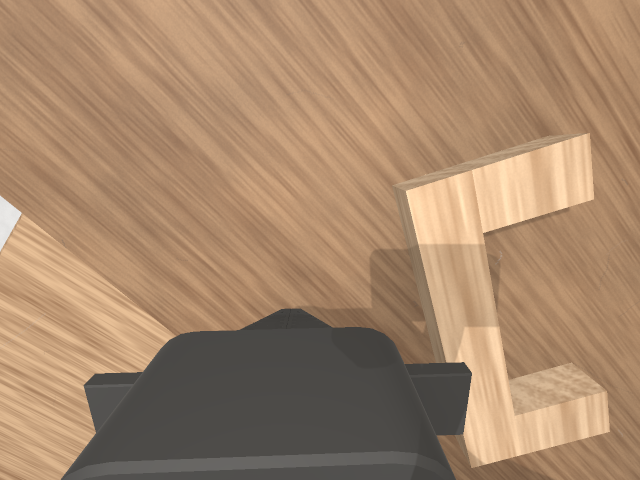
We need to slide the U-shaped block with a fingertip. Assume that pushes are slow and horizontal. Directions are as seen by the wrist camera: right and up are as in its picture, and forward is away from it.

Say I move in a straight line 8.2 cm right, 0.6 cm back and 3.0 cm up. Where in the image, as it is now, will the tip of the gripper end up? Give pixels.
[478, 260]

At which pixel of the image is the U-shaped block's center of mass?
[488, 320]

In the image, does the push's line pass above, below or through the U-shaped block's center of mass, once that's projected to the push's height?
Above it

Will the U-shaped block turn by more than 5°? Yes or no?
Yes

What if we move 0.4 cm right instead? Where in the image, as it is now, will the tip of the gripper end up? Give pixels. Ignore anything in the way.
[301, 325]

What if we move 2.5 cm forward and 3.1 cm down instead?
[296, 370]
